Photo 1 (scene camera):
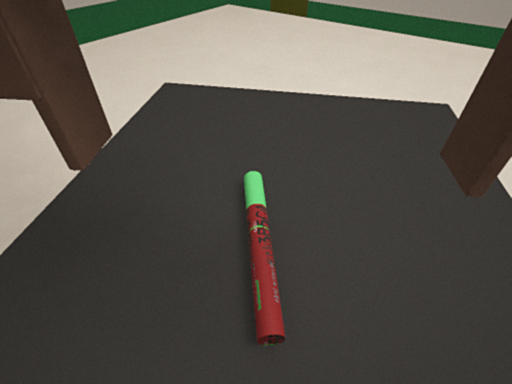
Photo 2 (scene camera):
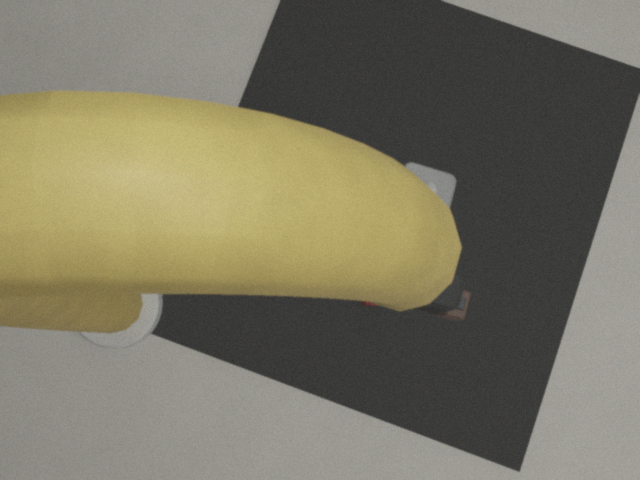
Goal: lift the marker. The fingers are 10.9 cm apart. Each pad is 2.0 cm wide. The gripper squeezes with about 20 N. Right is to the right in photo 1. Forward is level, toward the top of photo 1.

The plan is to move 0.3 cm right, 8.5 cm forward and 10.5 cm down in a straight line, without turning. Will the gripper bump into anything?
No.
